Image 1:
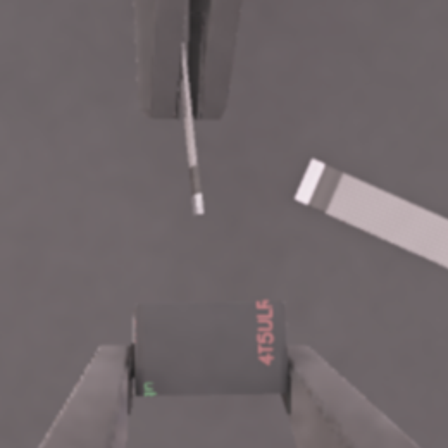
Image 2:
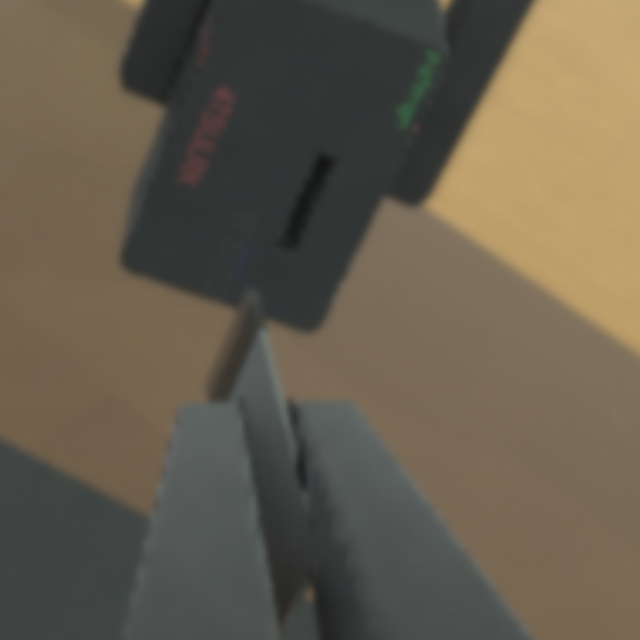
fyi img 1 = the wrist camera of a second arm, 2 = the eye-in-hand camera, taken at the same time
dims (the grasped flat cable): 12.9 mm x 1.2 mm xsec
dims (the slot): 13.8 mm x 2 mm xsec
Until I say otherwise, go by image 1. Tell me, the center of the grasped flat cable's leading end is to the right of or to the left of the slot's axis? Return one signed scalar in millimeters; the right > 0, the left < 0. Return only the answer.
5.1

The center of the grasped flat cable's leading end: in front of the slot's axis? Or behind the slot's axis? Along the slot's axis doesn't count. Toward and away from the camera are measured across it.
Behind

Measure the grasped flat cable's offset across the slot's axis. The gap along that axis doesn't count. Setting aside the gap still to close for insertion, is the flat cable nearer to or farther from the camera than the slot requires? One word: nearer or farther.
farther

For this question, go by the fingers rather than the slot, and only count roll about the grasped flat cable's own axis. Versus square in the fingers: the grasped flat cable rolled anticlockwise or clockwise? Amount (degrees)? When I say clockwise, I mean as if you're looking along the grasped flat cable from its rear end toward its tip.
22° clockwise

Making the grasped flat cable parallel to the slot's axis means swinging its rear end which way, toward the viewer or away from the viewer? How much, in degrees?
9° away

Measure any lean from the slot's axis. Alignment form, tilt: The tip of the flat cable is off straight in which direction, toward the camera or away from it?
The tip is off straight by 9° away from the camera.

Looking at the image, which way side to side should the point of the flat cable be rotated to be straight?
Left

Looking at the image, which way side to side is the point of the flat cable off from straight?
Right

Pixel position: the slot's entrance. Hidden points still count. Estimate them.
(175, 312)

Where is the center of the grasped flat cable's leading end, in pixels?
(198, 214)

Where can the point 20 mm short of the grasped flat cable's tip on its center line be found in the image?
(188, 119)

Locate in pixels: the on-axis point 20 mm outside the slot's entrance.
(173, 213)

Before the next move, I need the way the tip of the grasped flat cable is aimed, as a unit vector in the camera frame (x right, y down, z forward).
[0.11, 0.99, -0.01]

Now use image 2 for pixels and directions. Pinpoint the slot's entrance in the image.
(305, 205)

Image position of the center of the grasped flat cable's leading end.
(230, 338)

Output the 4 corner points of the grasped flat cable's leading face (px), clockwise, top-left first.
(247, 286), (257, 290), (213, 388), (204, 385)

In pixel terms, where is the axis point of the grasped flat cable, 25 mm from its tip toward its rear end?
(256, 454)

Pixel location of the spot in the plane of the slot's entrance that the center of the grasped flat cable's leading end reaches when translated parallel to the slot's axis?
(238, 240)

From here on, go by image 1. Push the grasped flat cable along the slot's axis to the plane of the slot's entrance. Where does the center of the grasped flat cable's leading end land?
(200, 315)
